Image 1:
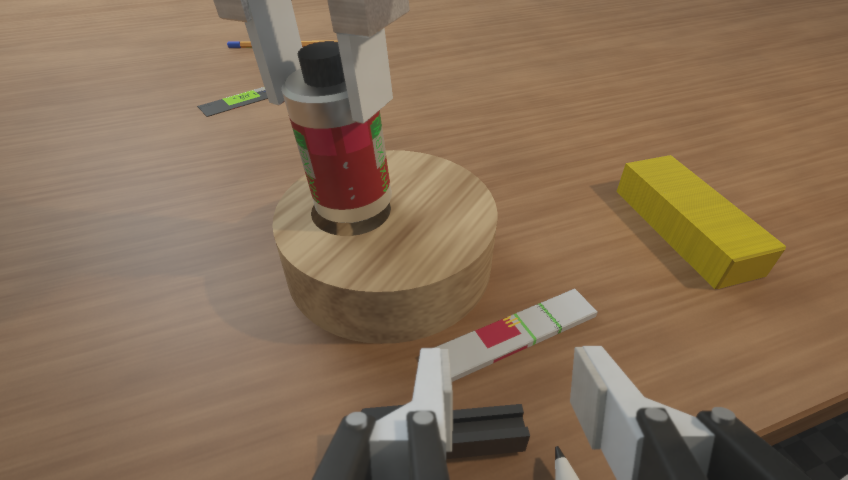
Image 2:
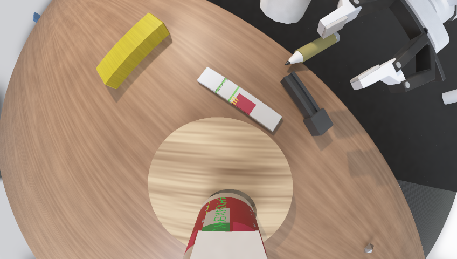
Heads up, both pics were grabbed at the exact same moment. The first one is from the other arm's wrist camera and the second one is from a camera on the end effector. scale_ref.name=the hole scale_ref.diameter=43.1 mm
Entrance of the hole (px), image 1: [351, 209]
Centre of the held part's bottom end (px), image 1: [353, 200]
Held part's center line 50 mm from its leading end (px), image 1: [335, 116]
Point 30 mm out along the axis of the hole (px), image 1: [345, 162]
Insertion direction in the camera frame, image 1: [0.00, 0.74, 0.67]
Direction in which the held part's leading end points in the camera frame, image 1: [0.07, 0.74, 0.67]
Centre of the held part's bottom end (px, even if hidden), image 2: [226, 215]
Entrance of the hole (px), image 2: [229, 213]
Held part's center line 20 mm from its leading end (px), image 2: [226, 230]
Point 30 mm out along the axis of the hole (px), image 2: [228, 233]
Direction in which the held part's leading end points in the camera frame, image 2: [0.00, 0.00, 1.00]
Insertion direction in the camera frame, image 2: [0.04, 0.06, 1.00]
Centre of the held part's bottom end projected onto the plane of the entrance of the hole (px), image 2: [227, 212]
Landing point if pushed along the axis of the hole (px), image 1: [354, 208]
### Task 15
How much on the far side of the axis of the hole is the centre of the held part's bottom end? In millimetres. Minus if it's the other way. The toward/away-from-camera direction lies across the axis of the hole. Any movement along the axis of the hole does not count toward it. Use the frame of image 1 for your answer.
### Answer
1.2
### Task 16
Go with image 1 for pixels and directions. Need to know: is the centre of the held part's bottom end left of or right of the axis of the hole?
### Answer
Right
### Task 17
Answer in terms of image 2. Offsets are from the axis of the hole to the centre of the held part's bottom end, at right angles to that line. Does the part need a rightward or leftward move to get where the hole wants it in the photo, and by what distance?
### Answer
Rightward, 2.3 mm
